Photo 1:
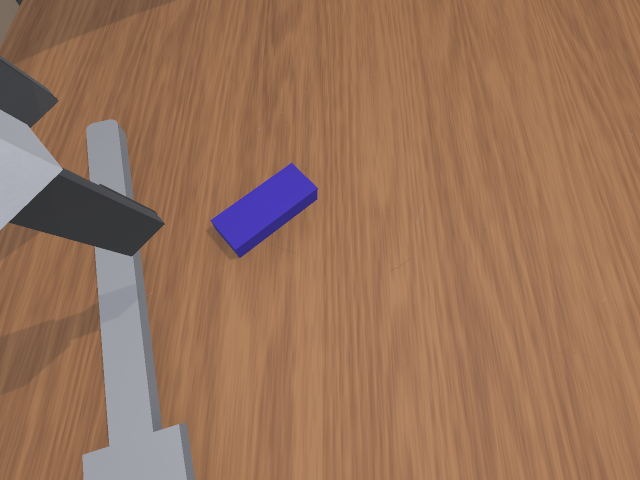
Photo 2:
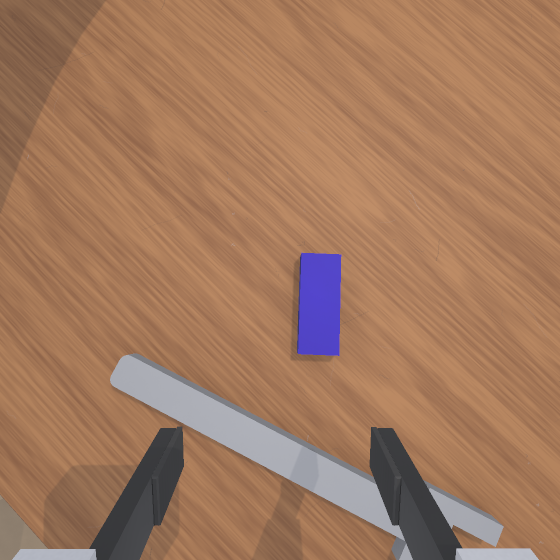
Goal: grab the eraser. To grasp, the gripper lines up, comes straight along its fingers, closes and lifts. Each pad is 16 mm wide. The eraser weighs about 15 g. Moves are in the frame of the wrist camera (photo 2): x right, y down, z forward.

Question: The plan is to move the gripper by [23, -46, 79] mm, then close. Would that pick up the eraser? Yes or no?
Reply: Yes

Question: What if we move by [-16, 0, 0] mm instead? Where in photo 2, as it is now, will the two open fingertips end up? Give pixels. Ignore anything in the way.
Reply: [141, 446] and [327, 446]

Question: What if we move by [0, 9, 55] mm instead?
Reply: [211, 413] and [343, 413]

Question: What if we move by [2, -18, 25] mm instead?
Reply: [203, 379] and [360, 380]

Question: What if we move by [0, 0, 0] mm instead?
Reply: [183, 446] and [369, 446]
